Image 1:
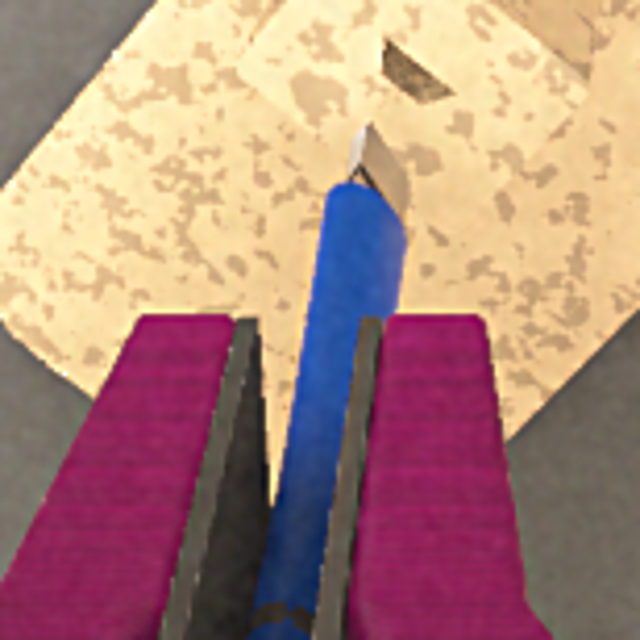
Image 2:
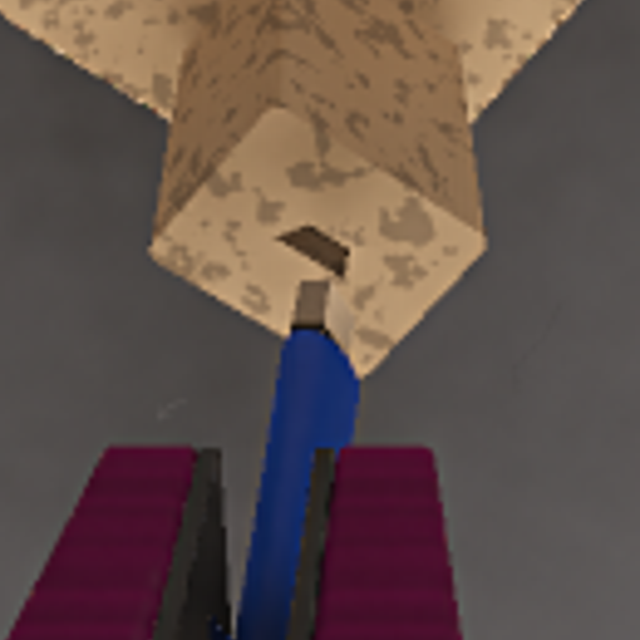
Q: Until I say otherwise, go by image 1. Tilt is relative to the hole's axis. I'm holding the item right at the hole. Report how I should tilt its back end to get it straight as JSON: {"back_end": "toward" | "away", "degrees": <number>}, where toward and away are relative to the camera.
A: {"back_end": "toward", "degrees": 2}
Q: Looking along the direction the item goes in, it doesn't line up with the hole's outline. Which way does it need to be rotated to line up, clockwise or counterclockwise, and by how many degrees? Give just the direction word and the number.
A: counterclockwise 22
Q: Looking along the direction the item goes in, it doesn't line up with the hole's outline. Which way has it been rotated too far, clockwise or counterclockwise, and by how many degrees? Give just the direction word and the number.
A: clockwise 22
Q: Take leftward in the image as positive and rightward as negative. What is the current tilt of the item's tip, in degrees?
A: 6°
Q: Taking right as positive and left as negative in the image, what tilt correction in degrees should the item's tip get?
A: 6°
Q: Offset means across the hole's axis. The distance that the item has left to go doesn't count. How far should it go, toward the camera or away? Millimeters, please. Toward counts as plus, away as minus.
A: +1 mm
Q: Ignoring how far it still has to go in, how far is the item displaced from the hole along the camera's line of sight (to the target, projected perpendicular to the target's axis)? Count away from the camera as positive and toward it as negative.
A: +1 mm
